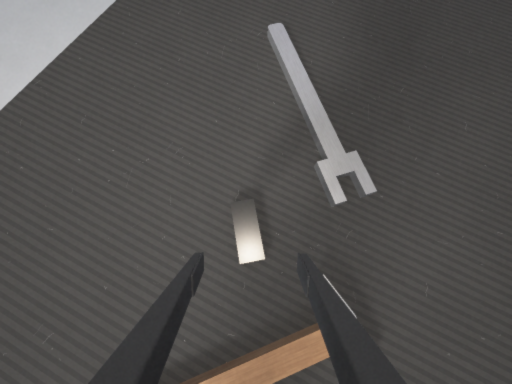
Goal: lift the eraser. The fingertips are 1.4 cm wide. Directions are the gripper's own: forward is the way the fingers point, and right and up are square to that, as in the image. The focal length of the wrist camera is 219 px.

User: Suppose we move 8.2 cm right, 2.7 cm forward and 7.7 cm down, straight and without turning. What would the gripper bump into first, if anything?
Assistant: The hammer

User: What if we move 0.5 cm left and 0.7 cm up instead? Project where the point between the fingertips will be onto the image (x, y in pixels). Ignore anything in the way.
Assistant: (244, 251)

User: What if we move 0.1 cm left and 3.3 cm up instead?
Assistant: (250, 216)

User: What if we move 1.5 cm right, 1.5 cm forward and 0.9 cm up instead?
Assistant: (270, 239)

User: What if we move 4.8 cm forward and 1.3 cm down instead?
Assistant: (250, 246)
